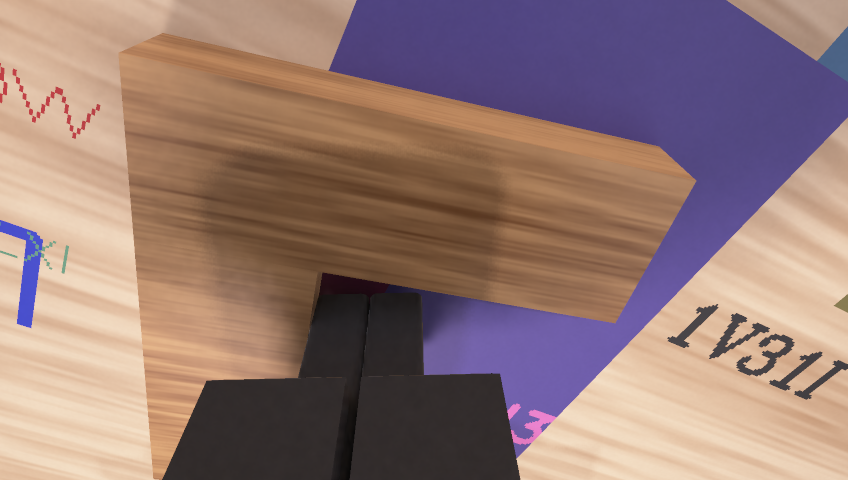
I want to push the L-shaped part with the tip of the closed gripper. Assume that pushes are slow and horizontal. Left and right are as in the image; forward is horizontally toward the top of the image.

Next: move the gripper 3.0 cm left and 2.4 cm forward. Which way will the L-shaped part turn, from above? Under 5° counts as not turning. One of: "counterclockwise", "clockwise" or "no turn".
clockwise

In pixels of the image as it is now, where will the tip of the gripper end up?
[199, 236]

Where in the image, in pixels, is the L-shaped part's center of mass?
[322, 276]

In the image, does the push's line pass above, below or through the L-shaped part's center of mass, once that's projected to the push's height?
Below it
